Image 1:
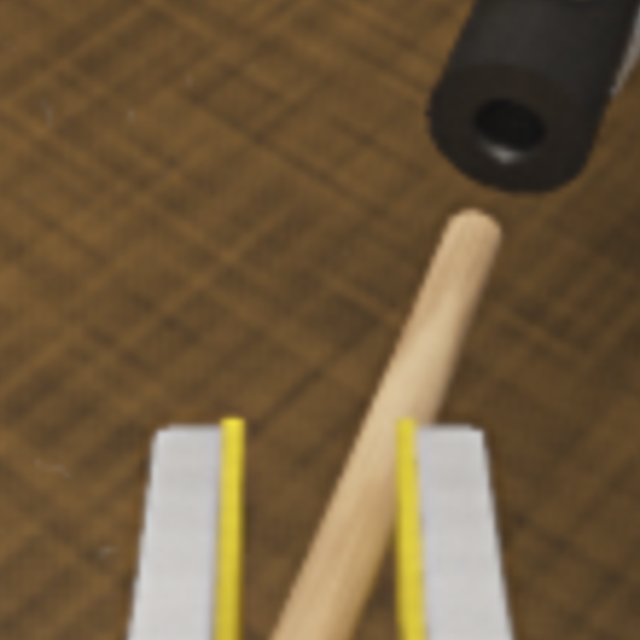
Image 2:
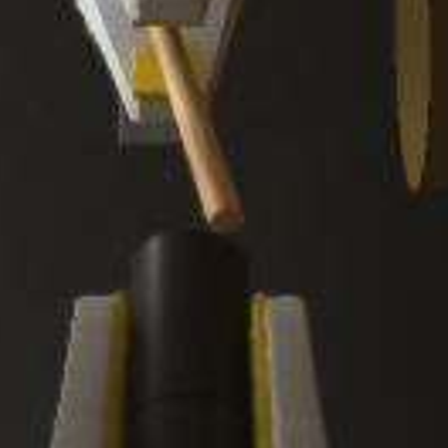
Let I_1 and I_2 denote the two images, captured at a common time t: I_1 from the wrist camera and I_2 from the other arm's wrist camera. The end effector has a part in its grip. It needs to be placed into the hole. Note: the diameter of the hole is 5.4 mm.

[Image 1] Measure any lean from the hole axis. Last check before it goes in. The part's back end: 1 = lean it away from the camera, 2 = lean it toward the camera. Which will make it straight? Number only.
1
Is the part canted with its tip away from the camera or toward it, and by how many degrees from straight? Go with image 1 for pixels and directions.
Tip away from the camera, 11.1°
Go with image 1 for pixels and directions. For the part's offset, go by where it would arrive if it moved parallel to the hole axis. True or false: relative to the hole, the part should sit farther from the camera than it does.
False
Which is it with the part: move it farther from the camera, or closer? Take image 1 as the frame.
Move it closer to the camera, 4 mm.
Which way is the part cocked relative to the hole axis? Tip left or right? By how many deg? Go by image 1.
0.7 degrees left
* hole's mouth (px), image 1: (508, 130)
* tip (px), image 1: (474, 235)
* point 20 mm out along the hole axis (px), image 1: (436, 301)
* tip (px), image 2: (227, 221)
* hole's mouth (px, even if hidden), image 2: (190, 269)
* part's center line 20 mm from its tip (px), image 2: (196, 129)
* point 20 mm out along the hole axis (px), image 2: (191, 161)
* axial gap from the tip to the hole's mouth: 8 mm
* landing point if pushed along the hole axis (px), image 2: (228, 267)
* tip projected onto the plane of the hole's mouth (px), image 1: (501, 170)
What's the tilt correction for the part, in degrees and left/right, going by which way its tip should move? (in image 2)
10.6° left
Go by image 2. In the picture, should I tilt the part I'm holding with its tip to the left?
Yes
